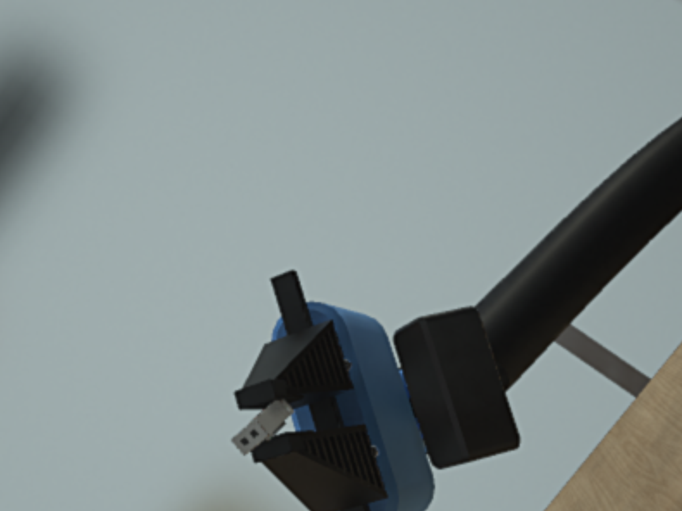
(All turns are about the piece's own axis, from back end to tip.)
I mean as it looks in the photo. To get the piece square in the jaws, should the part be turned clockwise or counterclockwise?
clockwise
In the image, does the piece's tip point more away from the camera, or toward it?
toward
